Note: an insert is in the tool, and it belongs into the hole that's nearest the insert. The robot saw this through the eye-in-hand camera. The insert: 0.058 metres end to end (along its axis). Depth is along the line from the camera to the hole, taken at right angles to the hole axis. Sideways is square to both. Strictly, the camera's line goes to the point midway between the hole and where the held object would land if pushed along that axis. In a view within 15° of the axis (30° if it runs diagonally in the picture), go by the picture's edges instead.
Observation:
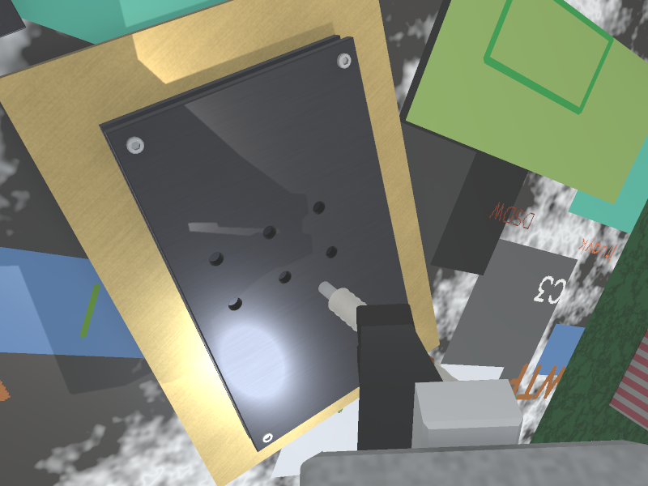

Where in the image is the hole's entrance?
(285, 277)
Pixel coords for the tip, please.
(323, 286)
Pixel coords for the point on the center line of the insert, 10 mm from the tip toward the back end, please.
(342, 302)
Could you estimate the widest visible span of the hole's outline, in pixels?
13
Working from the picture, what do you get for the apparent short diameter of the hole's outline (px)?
11
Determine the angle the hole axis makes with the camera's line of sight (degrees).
37
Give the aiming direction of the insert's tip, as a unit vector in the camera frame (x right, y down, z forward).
[-0.58, -0.40, 0.71]
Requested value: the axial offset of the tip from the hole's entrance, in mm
19.3
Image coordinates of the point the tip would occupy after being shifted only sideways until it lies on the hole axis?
(311, 302)
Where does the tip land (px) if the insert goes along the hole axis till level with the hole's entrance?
(296, 262)
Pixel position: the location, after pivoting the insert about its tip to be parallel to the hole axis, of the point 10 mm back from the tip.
(339, 301)
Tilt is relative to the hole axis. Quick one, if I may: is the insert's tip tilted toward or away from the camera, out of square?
Toward
